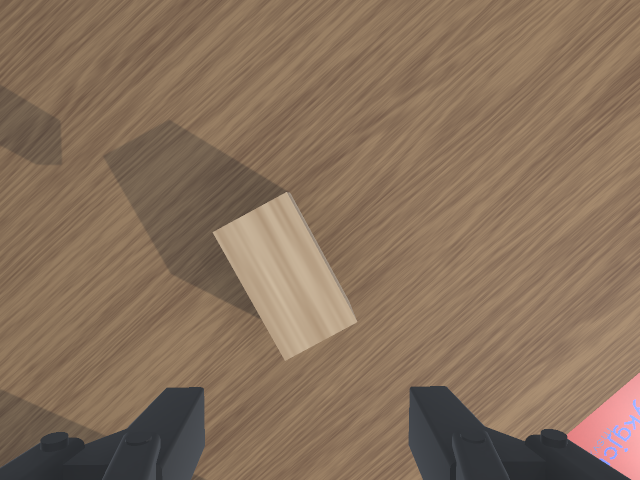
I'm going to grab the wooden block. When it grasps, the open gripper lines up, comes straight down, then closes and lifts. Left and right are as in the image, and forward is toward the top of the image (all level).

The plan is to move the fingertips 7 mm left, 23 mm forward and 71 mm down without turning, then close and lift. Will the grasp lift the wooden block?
Yes
